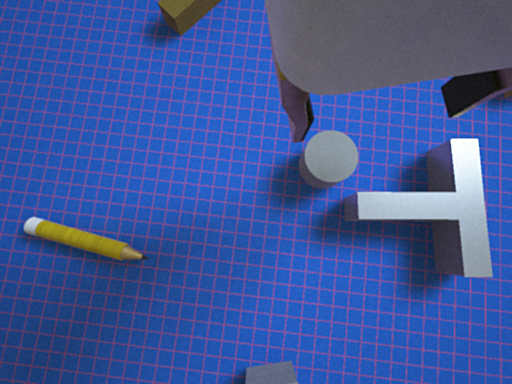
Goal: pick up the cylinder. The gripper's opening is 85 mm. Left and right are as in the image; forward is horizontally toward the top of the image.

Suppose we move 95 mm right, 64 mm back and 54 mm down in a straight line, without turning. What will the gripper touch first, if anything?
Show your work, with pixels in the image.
Path of the gripper's tip: (372, 114) to (477, 227)
Height above the table: 95 mm to 40 mm
Nothing is in the way.
Answer: Nothing
